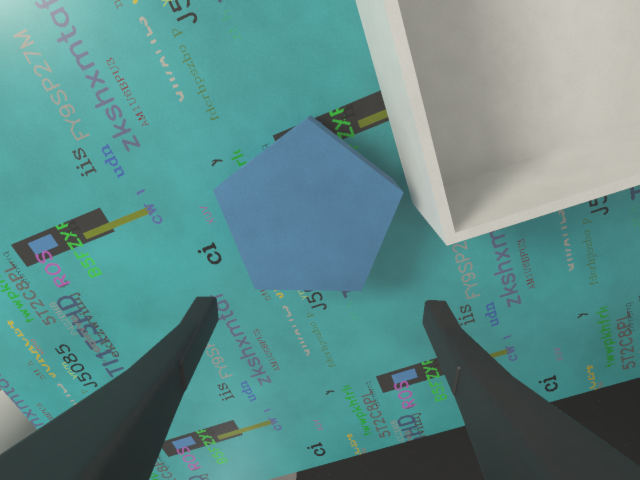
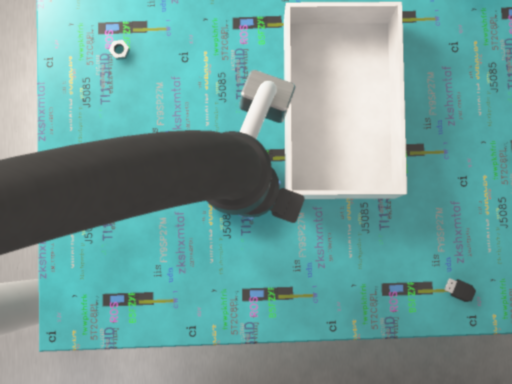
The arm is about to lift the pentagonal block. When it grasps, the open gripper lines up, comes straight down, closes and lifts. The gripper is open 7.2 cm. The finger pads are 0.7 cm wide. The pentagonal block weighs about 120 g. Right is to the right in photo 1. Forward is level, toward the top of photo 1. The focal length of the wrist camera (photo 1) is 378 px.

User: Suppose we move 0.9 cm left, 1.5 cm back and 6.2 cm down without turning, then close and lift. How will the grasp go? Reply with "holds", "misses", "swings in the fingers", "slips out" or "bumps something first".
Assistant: holds

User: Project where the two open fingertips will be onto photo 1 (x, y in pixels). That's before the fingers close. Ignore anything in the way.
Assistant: (234, 269) and (373, 272)

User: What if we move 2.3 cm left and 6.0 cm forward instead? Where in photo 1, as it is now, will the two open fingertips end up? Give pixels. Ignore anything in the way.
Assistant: (120, 132) and (365, 136)

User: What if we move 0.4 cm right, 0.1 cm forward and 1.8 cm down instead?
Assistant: (239, 282) and (421, 285)

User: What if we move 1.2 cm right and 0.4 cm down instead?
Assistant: (254, 303) and (454, 306)

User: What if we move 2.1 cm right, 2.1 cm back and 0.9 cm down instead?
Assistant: (281, 344) and (465, 347)
